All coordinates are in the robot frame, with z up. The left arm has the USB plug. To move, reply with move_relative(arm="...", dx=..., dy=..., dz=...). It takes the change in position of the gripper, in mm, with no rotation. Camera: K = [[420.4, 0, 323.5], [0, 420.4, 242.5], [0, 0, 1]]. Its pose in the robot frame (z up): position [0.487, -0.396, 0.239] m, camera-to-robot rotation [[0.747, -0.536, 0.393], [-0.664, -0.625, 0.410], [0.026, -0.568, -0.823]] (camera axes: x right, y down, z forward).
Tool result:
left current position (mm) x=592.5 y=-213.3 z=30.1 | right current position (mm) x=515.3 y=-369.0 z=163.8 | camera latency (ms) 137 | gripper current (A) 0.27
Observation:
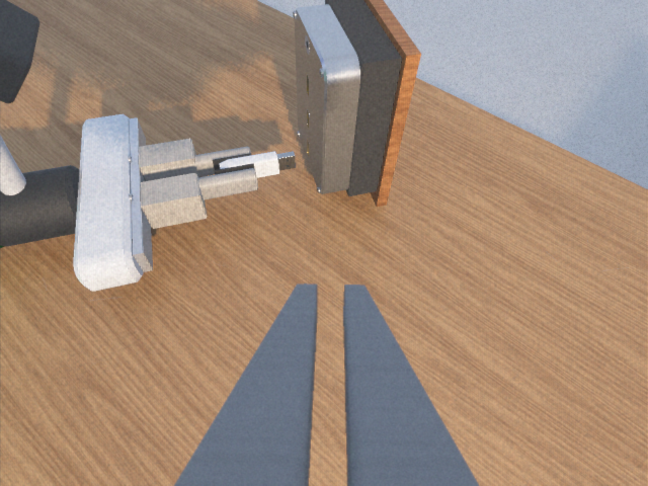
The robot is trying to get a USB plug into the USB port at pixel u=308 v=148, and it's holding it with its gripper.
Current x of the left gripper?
592.5 mm

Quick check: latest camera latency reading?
137 ms
